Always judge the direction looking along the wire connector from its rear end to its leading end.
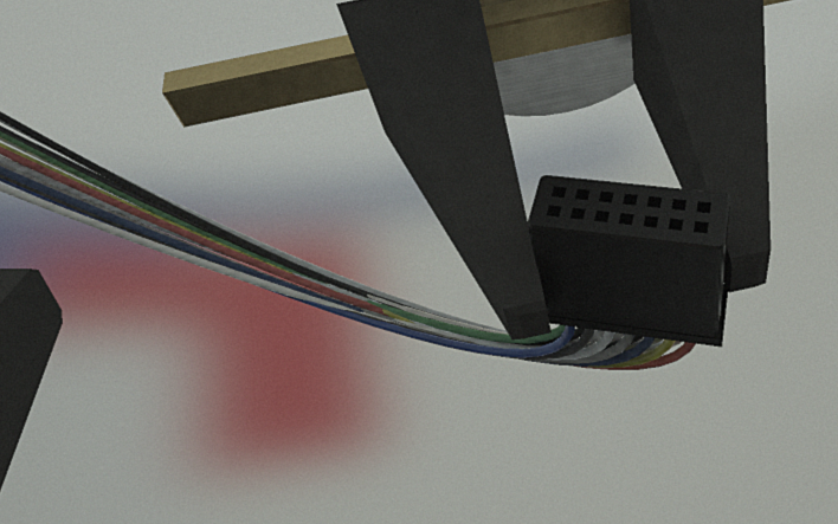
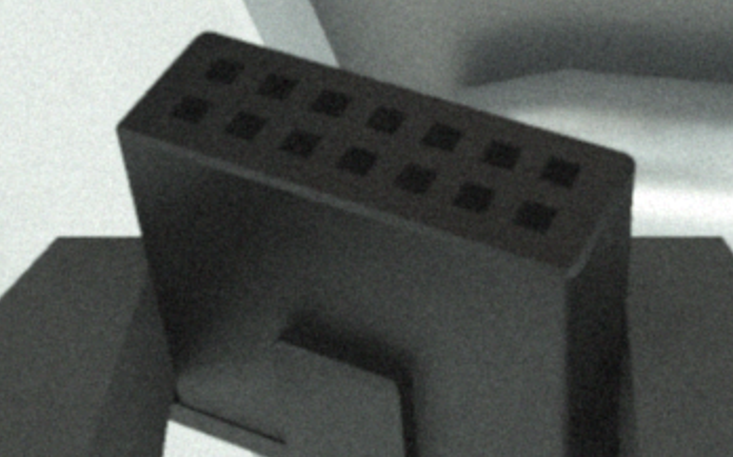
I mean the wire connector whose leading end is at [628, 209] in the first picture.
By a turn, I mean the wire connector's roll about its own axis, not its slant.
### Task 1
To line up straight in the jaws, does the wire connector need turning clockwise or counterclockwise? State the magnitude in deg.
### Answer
Clockwise, 23 degrees
